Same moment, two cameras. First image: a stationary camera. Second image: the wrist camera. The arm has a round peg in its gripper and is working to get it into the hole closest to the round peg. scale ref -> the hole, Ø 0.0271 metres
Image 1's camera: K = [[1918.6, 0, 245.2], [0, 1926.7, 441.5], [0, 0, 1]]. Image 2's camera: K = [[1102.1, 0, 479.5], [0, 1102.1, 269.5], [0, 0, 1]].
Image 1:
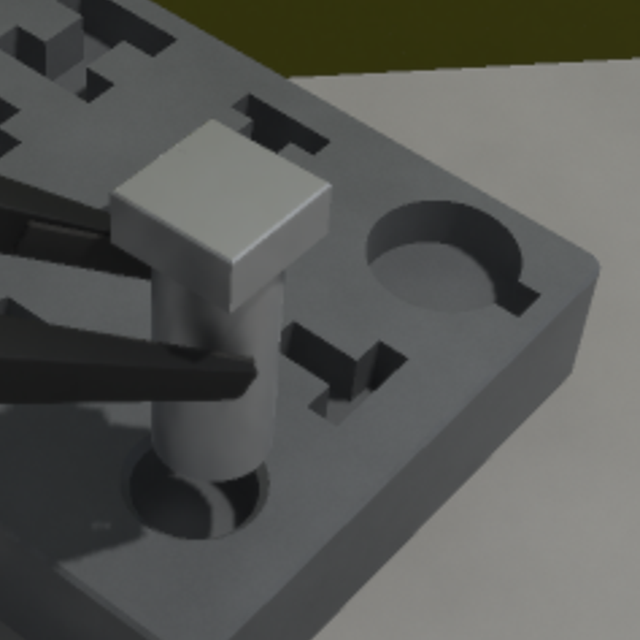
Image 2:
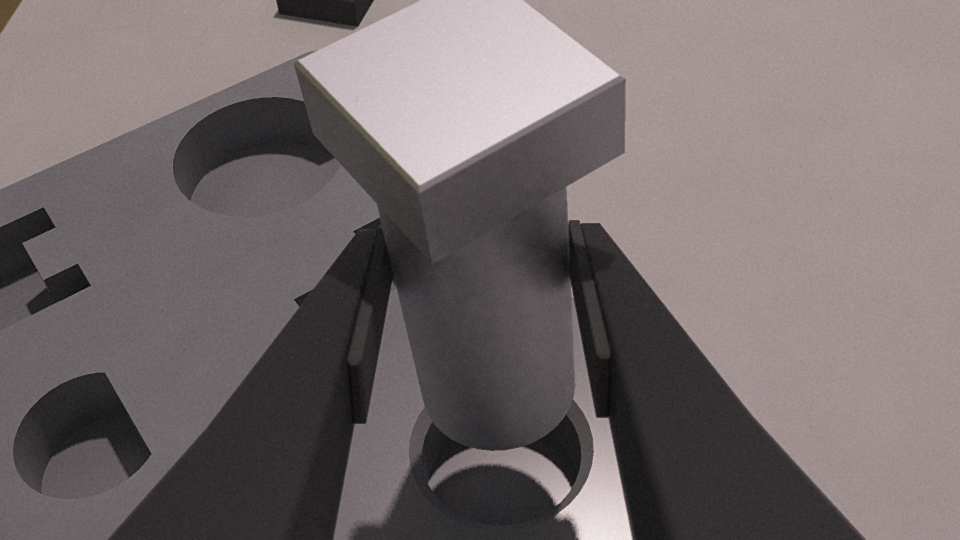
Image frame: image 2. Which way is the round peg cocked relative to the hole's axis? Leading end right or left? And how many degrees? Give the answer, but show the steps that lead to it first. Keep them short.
Leading end at (498, 383)
50 mm back along its center line: (467, 160)
If it were straight, that would be at (486, 158)
The difference has a component of 18.9 px left
At about 7.95 px/mm, that's 18.9 / 7.95 = 2.4 mm
Its tail end leans asin(2.4 / 50) = 3° that way, so its leading end points right
Answer: right, 3°
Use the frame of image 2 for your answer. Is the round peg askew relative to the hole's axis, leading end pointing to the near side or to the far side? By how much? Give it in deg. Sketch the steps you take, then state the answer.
If it were straight, the round peg would be seen about 34° from end-on
It's seen about 34° from end-on
Its tail end leans 34 - 34 = 0°
Answer: 0°
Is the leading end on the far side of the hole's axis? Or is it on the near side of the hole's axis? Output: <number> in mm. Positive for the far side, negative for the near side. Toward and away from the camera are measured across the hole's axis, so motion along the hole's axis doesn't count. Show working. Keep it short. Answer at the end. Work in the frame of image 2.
Image 2: leading end at (498, 383), hole at (501, 446)
Image 1: leading end at (212, 435), hole at (194, 481)
Let g be the gap along the axis, d the offset away from image 2's camera, and s the offset to the right in image 2
s ≈ 0.1 mm
In image 2 it looks 9.9 mm out along the axis: 0.52 g + 0.86 d = 9.9
In image 1 it looks 3.1 mm across the axis (right is positive): 0.94 d + 0.33 s = 3.1
Solving: g = 13.6 mm, d = 3.3 mm
Answer: 3.3
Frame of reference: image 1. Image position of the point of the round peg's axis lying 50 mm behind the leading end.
(219, 249)
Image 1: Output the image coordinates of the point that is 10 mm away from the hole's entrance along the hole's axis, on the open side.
(196, 450)
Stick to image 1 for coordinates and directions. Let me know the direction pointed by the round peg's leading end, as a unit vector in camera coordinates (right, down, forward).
[-0.04, 0.67, 0.74]
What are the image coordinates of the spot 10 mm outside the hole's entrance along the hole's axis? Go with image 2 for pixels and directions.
(499, 414)
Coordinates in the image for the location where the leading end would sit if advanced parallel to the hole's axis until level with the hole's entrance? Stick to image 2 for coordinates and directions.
(500, 430)
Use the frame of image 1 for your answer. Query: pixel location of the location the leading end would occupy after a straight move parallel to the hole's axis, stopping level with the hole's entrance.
(209, 478)
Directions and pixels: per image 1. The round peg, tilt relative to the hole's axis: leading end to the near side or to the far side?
near side
